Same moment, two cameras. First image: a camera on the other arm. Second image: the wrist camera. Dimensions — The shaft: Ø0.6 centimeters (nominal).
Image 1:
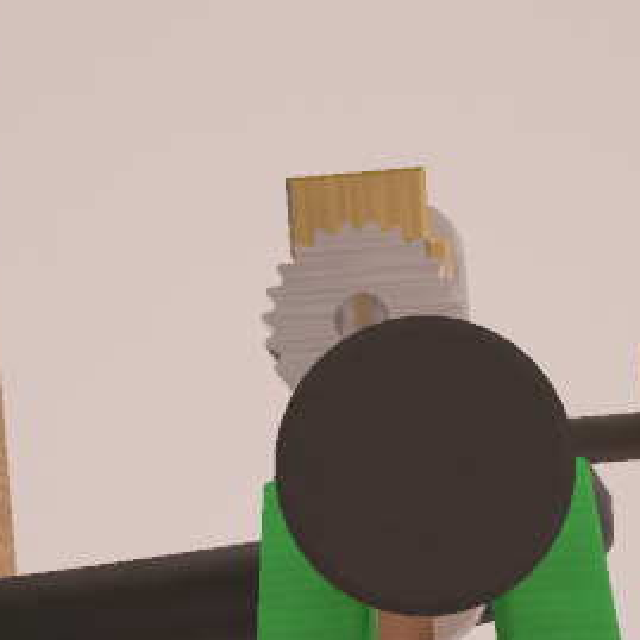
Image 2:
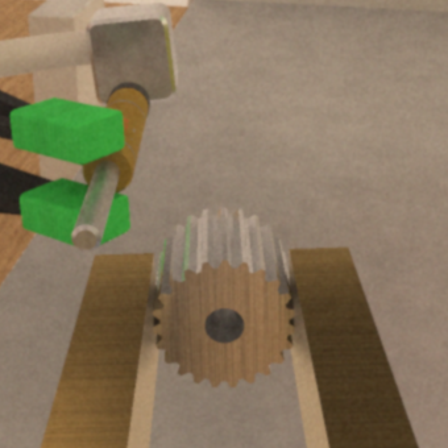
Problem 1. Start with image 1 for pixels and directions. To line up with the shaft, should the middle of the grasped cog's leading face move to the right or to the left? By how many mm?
right, 8.5 mm
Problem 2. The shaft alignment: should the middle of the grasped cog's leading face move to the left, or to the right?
right
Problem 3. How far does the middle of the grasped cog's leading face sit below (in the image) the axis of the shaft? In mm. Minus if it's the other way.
-26.7
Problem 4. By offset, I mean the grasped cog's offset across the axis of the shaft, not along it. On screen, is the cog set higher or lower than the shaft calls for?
higher
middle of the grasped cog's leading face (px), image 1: (362, 320)
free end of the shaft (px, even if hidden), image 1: (428, 528)
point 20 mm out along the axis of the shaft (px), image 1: (428, 531)
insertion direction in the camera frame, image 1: [-0.04, 0.01, -1.00]
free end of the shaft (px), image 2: (85, 239)
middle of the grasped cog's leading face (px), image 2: (222, 265)
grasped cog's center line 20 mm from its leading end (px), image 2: (224, 315)
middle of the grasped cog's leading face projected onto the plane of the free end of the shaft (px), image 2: (222, 265)
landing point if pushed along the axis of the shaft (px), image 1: (362, 319)
